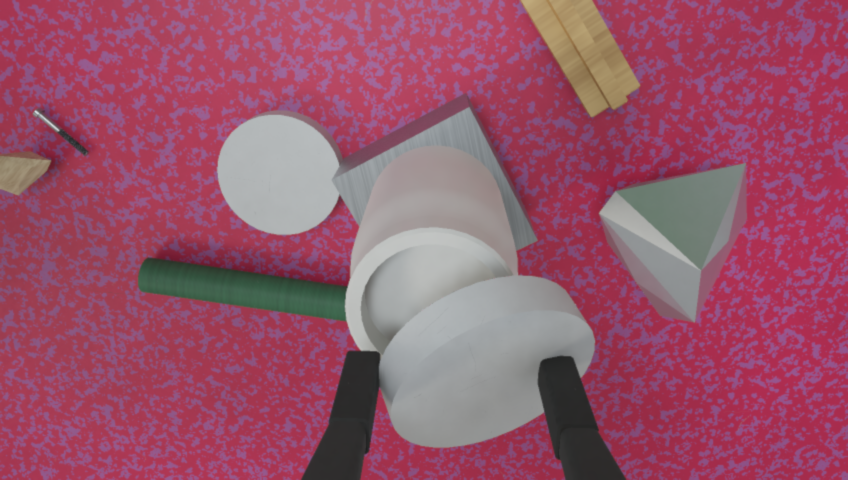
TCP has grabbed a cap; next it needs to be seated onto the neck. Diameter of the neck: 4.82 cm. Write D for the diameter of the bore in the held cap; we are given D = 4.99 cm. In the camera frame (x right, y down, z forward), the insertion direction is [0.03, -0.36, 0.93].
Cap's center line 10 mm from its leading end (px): [493, 381]
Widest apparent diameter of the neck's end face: 169 px
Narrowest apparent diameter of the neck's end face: 151 px

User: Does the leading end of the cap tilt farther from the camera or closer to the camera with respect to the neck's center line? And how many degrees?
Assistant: Closer, 25 degrees

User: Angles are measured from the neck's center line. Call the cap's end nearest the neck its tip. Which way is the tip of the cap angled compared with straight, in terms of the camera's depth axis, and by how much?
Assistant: Toward the camera, 25°
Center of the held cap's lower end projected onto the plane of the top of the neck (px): [475, 321]

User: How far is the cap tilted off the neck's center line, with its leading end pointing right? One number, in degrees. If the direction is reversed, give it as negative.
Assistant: -19

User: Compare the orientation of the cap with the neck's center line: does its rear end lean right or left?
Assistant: Right

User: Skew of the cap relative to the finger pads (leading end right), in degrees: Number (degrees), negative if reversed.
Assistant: -20

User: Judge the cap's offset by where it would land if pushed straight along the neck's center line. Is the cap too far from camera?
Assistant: Yes

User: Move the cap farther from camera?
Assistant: No
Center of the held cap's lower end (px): [478, 349]
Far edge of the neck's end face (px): [436, 383]
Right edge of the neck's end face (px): [517, 309]
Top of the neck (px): [432, 311]
